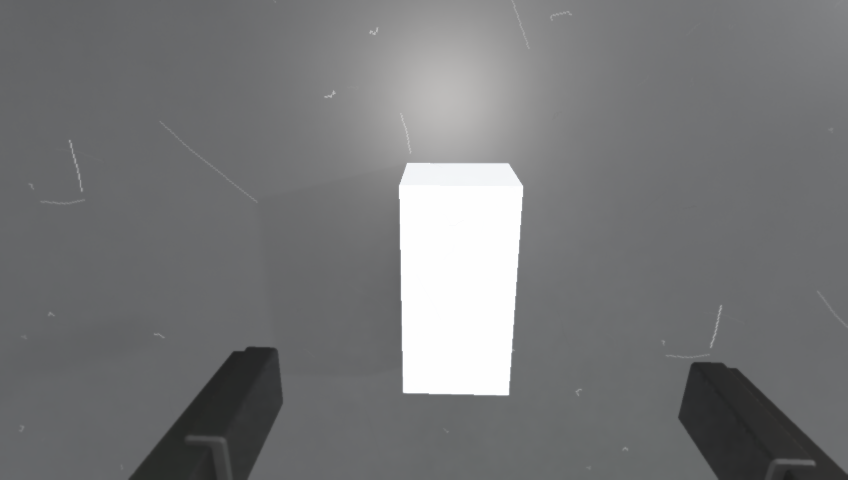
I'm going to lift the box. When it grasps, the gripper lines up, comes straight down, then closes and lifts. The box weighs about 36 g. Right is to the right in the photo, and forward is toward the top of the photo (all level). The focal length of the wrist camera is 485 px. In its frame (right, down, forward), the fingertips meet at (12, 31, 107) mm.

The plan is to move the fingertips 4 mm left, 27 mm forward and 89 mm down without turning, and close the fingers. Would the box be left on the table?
No.
